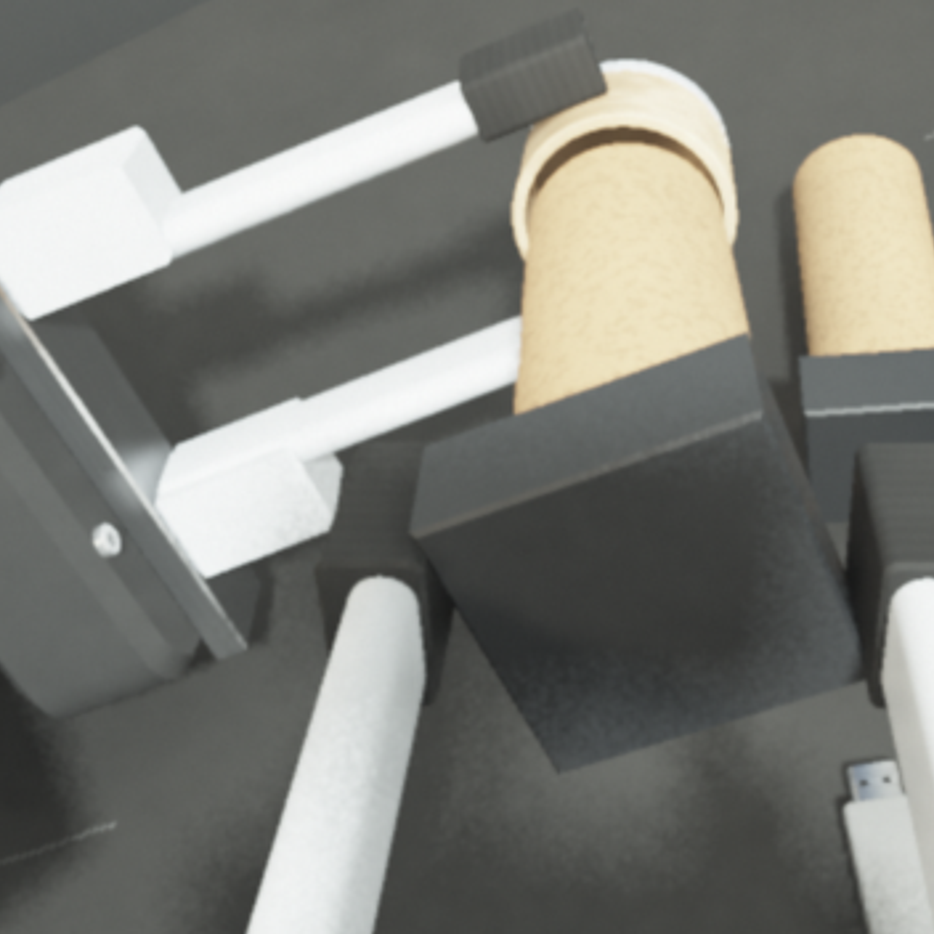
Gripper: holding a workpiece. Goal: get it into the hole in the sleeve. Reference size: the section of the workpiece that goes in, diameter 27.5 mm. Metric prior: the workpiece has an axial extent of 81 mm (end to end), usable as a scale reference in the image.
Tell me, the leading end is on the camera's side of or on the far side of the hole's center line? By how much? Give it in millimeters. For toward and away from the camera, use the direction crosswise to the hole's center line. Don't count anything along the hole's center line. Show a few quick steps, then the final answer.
Leading end at [626, 231], hole at [624, 220]
Gap along the axis ≈ 3.1 mm
Pushed straight in, it lands at [627, 222]
Its miss has a component of 2.0 px away from the camera
Scale that way ≈ 6.39 px/mm
Offset = 2.0 / 6.39 = 0.3 mm
Answer: far side, 0.3 mm
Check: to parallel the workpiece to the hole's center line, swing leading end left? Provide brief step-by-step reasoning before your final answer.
Leading end at [626, 231]
50 mm back along its center line: [639, 425]
If it were straight, that would be at [618, 424]
The difference has a component of 20.9 px right
At about 9.14 px/mm, that's 20.9 / 9.14 = 2.3 mm
Its back end leans asin(2.3 / 50) = 3° that way, so its leading end points left
Answer: no
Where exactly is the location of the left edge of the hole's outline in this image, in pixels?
[524, 216]
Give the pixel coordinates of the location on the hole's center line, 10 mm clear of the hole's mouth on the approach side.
[623, 250]
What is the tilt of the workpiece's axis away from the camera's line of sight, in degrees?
25 deg
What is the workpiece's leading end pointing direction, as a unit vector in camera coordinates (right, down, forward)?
[-0.02, -0.52, 0.86]
